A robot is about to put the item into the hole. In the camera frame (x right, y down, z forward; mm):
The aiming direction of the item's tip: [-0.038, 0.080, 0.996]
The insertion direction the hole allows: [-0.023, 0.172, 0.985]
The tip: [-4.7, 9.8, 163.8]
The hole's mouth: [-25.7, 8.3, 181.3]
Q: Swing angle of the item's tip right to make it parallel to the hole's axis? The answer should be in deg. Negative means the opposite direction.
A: 1

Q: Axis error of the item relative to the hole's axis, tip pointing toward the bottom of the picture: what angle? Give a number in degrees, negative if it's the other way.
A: -5

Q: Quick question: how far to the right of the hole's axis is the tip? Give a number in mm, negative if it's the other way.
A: 20.6

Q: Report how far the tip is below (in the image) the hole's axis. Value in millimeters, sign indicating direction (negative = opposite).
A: 4.5
